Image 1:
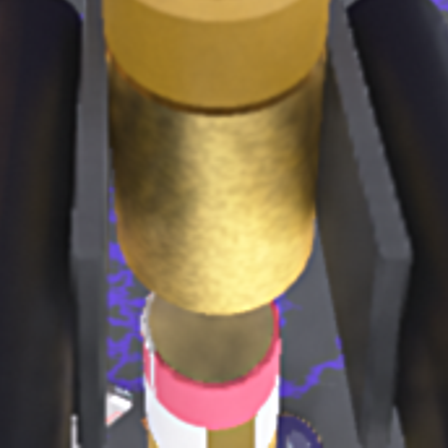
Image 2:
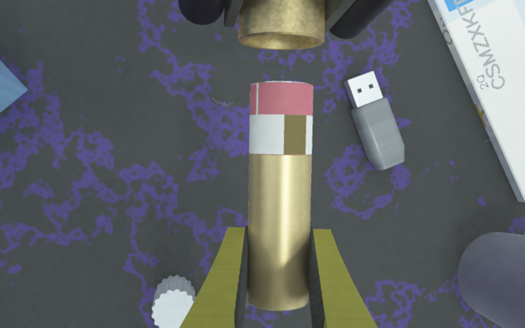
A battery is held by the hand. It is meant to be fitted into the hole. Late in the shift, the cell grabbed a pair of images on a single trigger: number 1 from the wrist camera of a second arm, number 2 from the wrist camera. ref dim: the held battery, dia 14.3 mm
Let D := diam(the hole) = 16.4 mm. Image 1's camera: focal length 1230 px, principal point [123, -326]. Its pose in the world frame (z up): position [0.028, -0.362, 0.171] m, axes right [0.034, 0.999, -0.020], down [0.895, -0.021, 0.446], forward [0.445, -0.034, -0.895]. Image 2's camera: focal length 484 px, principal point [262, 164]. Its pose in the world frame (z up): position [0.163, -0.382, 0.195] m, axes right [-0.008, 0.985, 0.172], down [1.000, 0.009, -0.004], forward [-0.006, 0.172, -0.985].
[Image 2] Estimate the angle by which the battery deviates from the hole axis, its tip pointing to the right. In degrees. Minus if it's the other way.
-0.2
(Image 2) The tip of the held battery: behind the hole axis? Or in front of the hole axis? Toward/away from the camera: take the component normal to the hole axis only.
In front
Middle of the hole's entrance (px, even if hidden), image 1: [214, 223]
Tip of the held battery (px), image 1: [210, 319]
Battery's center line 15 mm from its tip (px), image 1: [211, 402]
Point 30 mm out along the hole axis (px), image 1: [213, 391]
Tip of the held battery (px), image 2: [281, 84]
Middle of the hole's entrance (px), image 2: [281, 42]
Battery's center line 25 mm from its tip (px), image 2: [279, 194]
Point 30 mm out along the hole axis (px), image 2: [278, 170]
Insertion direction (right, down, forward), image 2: [0.02, -1.00, -0.06]
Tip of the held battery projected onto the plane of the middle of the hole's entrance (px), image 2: [282, 39]
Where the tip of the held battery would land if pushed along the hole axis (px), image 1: [210, 258]
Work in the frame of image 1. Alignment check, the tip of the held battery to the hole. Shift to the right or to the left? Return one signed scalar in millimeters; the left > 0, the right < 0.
0
